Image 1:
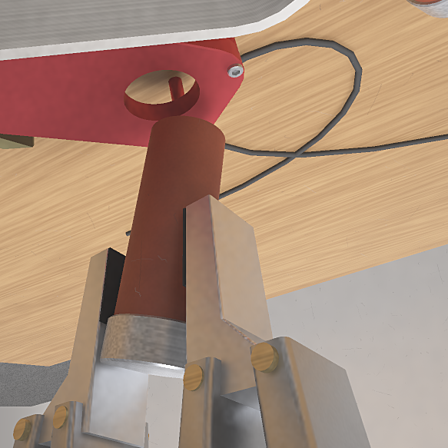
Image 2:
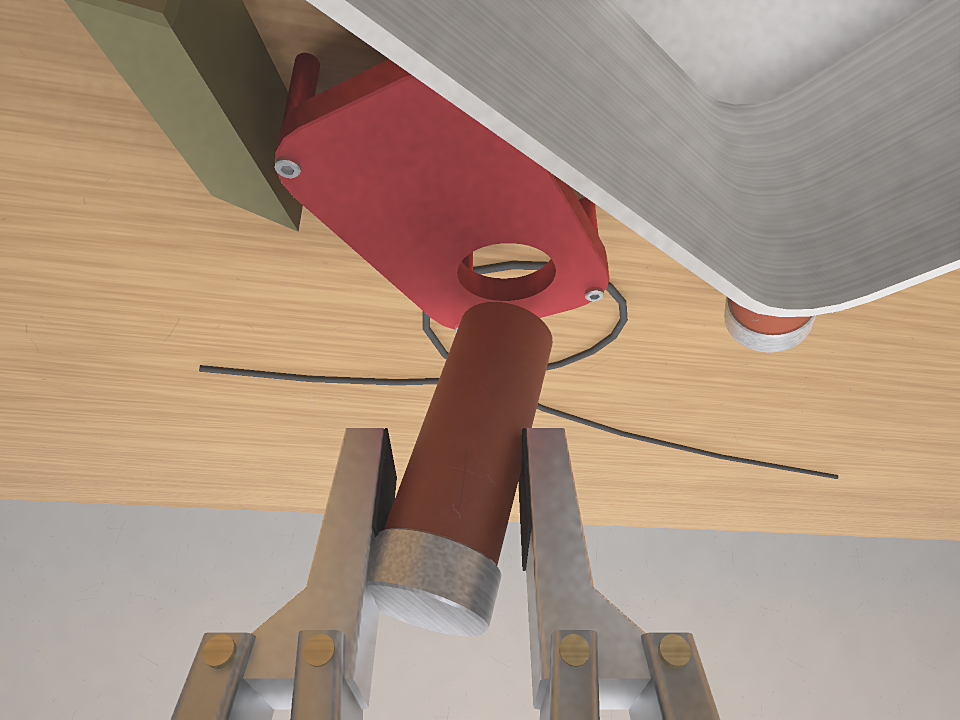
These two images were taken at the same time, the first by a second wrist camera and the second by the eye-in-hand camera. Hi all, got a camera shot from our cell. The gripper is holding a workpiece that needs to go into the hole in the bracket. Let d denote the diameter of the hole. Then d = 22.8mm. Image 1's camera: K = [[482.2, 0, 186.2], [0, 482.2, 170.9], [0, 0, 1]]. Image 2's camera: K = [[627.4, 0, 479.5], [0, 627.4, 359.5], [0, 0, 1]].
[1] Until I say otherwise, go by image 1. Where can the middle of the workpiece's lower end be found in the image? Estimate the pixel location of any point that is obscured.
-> (188, 137)

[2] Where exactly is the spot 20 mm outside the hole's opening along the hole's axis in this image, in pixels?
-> (172, 152)

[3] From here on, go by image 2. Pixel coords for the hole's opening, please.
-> (506, 274)

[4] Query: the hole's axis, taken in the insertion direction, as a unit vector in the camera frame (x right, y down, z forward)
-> [0.00, -0.89, 0.46]

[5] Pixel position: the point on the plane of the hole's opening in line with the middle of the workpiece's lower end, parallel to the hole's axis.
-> (505, 296)

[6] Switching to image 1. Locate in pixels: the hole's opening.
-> (162, 96)

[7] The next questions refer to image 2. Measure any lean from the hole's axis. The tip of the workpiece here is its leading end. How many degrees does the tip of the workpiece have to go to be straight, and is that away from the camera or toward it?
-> 10°, toward the camera

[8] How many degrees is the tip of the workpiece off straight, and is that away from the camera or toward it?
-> 10°, away from the camera

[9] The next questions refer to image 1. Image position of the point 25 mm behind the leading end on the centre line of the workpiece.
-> (175, 214)

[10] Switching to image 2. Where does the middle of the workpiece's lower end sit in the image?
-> (506, 334)

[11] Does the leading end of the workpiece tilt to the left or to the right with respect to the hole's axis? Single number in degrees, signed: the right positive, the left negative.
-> 14

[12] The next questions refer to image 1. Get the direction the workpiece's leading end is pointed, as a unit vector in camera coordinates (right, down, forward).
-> [0.13, -0.88, 0.46]

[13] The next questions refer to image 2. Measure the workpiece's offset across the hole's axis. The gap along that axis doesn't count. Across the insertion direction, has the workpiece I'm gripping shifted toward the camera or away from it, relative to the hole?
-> It has shifted away from the camera.

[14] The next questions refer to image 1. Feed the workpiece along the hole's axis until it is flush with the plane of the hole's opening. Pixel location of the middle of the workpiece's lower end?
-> (182, 109)

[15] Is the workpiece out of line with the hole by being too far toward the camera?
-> No

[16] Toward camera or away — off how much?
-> 7.6 mm away from the camera.
